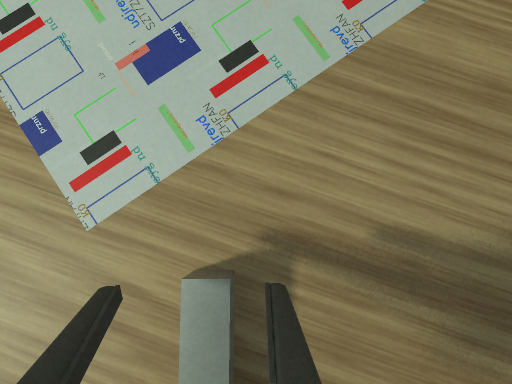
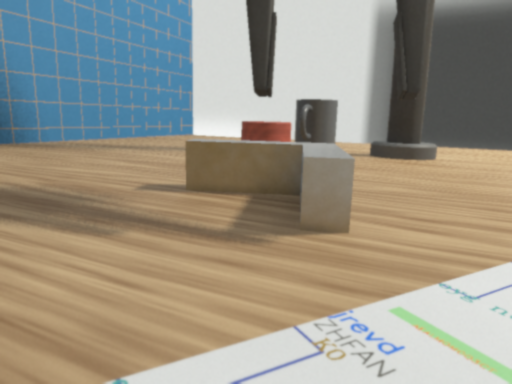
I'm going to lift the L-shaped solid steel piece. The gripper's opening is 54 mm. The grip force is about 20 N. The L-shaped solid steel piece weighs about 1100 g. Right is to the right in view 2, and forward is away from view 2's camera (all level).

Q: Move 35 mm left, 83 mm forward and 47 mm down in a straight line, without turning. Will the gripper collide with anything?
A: Yes.
